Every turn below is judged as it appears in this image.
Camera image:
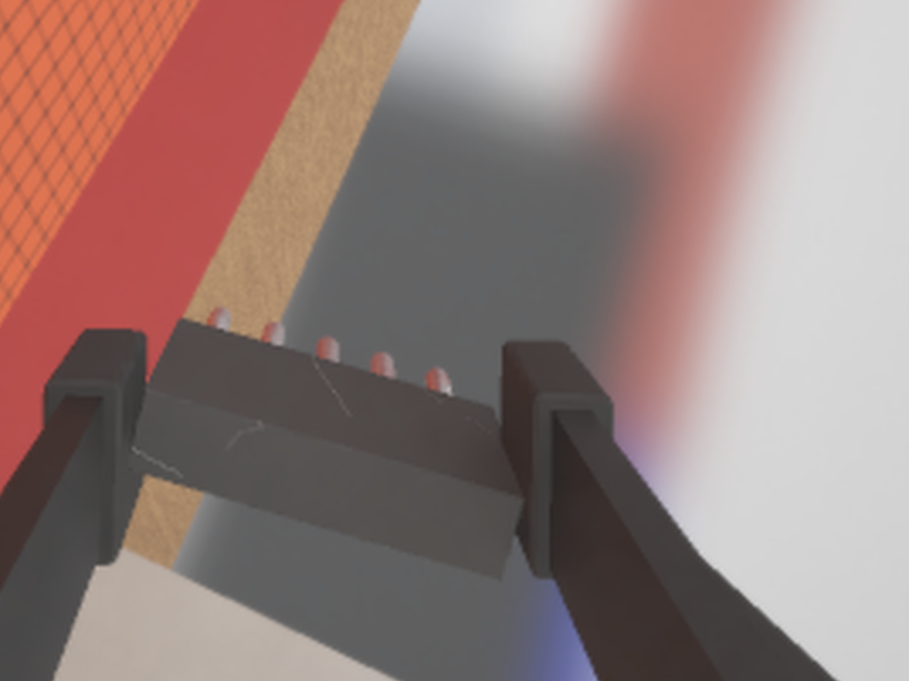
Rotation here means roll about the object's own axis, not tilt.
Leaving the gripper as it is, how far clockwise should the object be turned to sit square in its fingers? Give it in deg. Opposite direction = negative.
-14
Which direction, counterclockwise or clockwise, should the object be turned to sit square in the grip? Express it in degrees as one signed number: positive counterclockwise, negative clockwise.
14
